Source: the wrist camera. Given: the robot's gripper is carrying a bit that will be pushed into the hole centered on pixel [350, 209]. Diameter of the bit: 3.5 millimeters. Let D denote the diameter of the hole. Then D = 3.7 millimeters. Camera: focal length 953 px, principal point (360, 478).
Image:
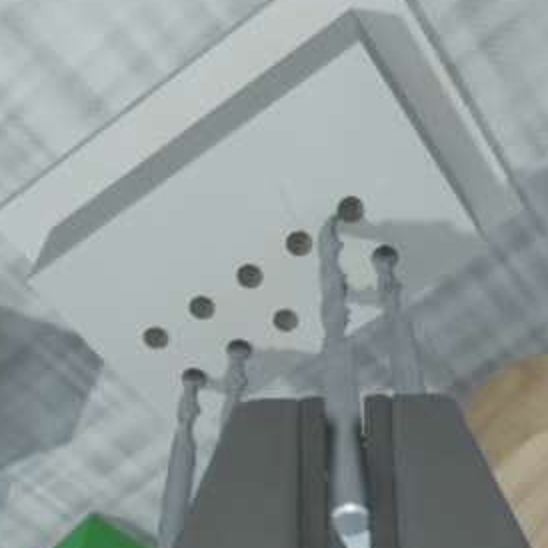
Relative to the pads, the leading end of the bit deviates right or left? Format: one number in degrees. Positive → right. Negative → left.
-1
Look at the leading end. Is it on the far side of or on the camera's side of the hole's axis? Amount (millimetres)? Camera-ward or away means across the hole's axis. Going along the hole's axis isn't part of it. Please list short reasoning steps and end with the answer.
Leading end at (329, 225), hole at (350, 209)
Gap along the axis ≈ 1.2 mm
Pushed straight in, it lands at (329, 221)
Its miss has a component of 8.9 px away from the camera
Scale that way ≈ 7.24 px/mm
Offset = 8.9 / 7.24 = 1.2 mm
So: 1.2 mm to the far side
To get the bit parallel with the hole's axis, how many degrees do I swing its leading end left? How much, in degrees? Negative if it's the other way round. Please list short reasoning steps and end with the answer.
Leading end at (329, 225)
50 mm back along its center line: (345, 452)
If it were straight, that would be at (349, 451)
The difference has a component of 4.2 px left
At about 11.09 px/mm, that's 4.2 / 11.09 = 0.4 mm
Its rear end leans asin(0.4 / 50) = 0° that way
So: 0
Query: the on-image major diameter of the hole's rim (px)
28
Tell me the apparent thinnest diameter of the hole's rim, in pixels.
26
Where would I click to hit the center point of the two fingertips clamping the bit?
(344, 409)
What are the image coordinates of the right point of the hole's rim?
(364, 208)
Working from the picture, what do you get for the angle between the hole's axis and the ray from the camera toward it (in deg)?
23
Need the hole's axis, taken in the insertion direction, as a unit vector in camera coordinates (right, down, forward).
[-0.06, -0.62, 0.78]
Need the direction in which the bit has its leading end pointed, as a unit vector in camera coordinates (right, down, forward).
[-0.05, -0.62, 0.78]
